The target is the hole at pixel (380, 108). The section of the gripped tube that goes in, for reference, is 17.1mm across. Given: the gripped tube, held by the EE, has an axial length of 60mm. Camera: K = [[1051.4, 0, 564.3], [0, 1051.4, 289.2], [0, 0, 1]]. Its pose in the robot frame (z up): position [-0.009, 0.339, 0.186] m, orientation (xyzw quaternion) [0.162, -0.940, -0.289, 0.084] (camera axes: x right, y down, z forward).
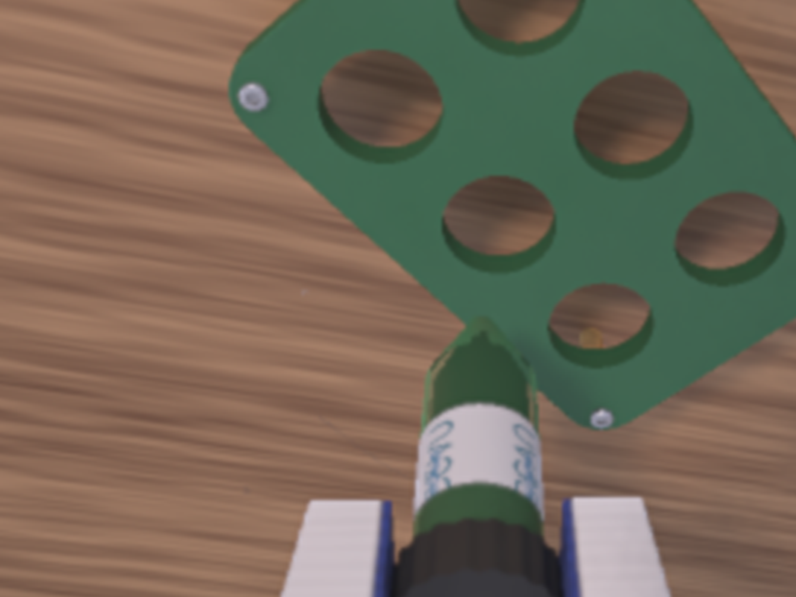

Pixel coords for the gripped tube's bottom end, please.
x=481, y=326
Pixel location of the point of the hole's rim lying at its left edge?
x=317, y=102
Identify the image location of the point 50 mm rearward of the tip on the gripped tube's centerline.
x=478, y=563
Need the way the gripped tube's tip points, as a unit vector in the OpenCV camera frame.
[-0.05, -0.57, 0.82]
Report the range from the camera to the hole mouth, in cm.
17.6 cm
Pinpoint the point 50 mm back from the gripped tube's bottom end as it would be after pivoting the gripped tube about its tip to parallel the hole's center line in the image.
x=481, y=563
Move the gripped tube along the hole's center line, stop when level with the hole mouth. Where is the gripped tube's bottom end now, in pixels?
x=481, y=261
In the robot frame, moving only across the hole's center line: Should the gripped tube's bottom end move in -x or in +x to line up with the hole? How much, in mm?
+x, 24.9 mm
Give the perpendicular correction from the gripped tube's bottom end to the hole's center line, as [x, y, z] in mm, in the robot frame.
[24.9, -23.2, 0.0]
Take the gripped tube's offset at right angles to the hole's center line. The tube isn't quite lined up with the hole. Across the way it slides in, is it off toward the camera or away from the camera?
away
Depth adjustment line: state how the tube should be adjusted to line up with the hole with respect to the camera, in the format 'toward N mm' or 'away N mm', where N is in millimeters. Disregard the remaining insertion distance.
toward 28.2 mm
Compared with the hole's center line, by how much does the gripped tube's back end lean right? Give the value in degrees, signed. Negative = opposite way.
-1
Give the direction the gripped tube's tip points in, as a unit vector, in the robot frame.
[-0.01, 0.00, -1.00]
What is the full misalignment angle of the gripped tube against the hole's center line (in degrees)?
1°
